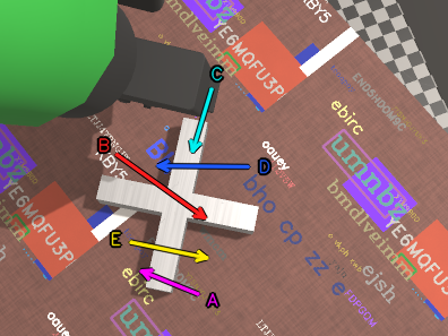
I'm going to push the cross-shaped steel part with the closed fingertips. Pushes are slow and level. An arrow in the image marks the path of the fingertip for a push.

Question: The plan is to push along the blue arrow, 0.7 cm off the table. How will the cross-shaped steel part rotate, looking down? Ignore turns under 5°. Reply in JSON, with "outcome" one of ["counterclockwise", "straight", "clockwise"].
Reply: {"outcome": "counterclockwise"}
